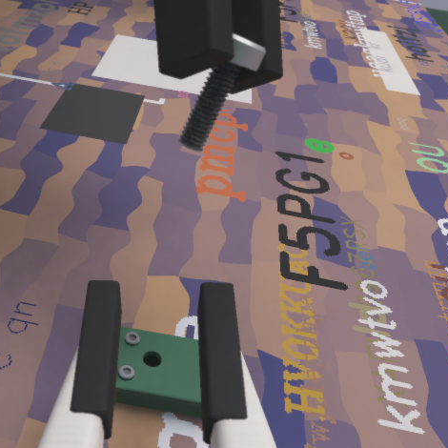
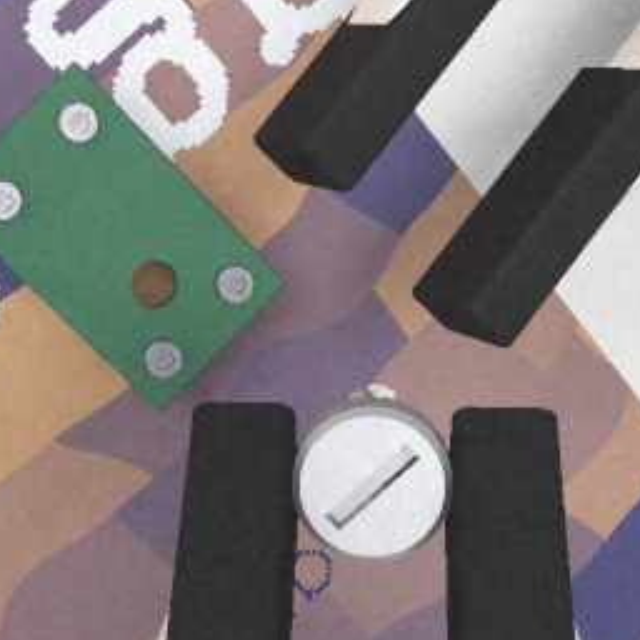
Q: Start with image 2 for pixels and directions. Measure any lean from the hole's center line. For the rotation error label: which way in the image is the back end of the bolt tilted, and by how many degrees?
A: Left, 21°
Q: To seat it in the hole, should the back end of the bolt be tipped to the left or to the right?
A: right
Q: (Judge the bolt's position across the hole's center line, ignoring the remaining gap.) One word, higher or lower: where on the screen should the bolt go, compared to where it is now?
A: higher
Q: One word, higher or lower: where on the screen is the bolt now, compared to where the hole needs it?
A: lower
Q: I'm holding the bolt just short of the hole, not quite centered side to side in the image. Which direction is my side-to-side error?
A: Rightward.
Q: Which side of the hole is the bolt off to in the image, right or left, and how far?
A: Right, 1 mm
